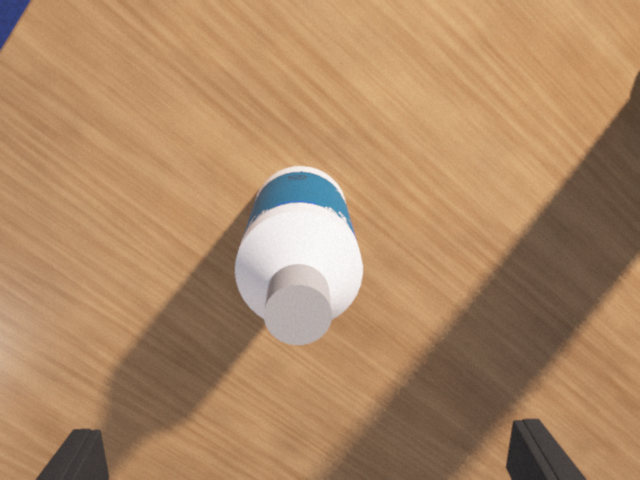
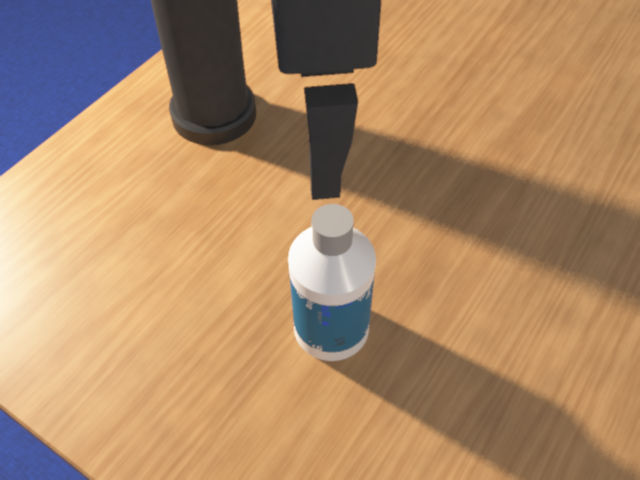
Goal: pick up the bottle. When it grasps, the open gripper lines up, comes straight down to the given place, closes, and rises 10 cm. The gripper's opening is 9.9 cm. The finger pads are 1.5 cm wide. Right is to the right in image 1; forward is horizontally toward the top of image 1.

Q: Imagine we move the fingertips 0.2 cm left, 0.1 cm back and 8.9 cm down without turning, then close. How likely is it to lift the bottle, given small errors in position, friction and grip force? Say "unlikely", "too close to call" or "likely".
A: likely

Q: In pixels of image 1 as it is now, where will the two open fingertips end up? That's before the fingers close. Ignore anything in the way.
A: [180, 294] and [421, 290]

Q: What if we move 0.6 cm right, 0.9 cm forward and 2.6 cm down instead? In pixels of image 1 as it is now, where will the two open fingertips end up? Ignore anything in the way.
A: [157, 361] and [500, 355]
